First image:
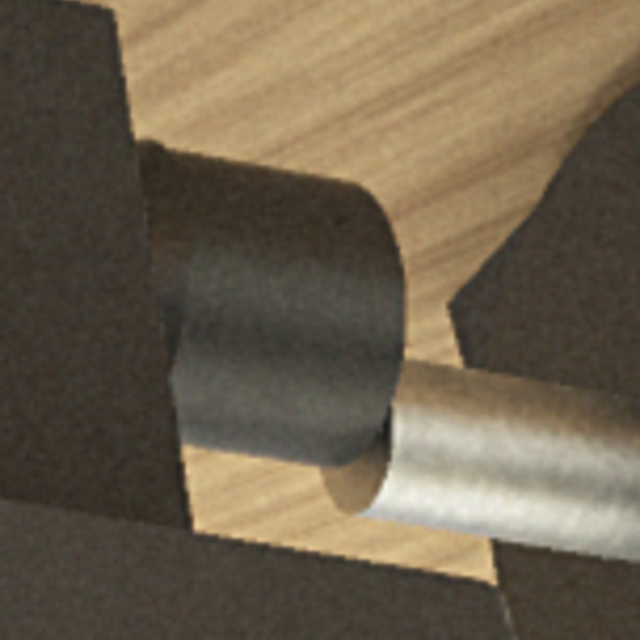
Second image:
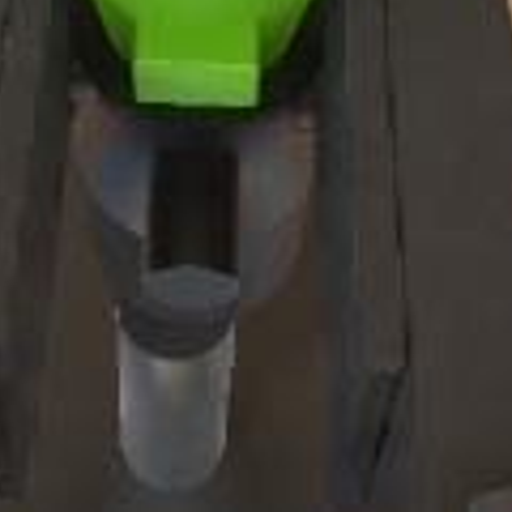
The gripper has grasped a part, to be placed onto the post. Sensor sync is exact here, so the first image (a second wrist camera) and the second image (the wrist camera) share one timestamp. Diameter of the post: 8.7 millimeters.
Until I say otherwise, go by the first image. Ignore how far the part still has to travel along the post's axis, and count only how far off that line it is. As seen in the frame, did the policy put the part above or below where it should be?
Above
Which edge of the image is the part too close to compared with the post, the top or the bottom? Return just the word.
top
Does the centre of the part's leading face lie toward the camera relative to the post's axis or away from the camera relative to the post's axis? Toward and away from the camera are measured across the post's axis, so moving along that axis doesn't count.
Away
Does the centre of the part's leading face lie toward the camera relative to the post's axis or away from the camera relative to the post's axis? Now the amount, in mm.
Away, 2.3 mm
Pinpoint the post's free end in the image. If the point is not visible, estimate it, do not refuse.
[353, 430]
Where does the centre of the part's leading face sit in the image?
[338, 321]
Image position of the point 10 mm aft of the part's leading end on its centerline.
[173, 294]
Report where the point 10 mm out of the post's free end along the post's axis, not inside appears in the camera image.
[182, 401]
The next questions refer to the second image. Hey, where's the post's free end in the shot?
[176, 297]
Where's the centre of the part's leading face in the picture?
[195, 215]
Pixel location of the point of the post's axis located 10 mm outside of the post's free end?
[177, 232]
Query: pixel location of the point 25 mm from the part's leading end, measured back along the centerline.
[199, 29]
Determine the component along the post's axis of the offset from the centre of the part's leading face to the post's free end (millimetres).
0.2 mm
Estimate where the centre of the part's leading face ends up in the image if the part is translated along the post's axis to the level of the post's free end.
[194, 217]
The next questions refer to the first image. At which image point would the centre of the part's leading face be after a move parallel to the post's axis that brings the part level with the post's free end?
[341, 322]
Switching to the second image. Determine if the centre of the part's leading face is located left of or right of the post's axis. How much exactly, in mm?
Right, 1.2 mm
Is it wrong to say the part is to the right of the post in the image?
No
